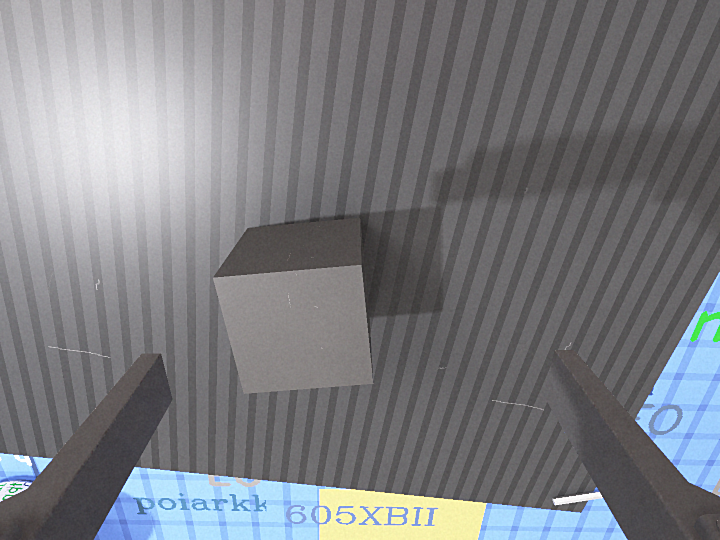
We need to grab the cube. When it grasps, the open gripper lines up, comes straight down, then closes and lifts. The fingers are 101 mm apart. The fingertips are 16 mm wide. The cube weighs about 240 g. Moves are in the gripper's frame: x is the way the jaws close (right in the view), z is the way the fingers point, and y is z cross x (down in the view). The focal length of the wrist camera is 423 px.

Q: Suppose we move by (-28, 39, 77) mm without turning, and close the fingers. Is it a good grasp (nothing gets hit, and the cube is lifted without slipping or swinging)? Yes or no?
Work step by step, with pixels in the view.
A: Open fingertips: (190, 336) and (406, 334)
Their height above the table: 61 mm
Way in: clear.
The fingers overlap it by 3 mm from their tips.
Width at the pads: 65 mm
Once gripped, the pads press on it about 5° from head-on.
Weight: about 240 g
Center of mass: (305, 300), 4 mm horizontally from the middle of where it's gripped
The pads can hold that.
Answer: Yes
